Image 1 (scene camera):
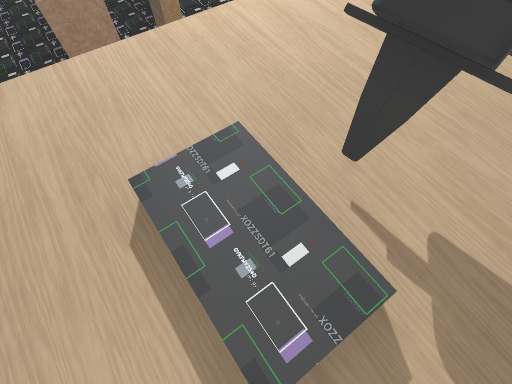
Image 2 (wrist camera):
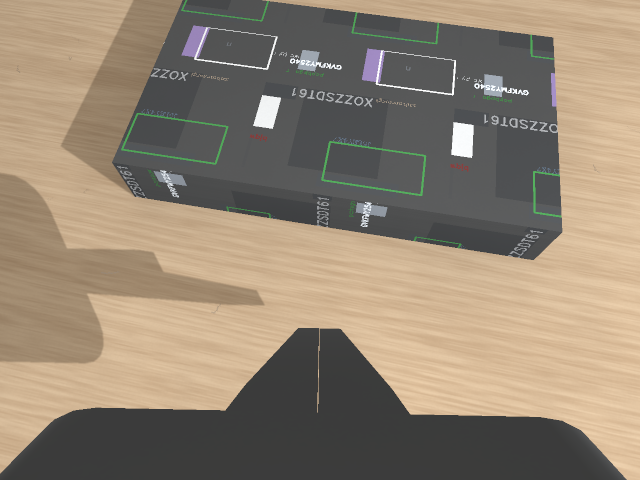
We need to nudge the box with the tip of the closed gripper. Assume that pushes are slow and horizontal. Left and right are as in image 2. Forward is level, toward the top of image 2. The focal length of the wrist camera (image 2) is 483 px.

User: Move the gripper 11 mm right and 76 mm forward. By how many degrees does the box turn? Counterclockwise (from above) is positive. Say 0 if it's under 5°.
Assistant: 0
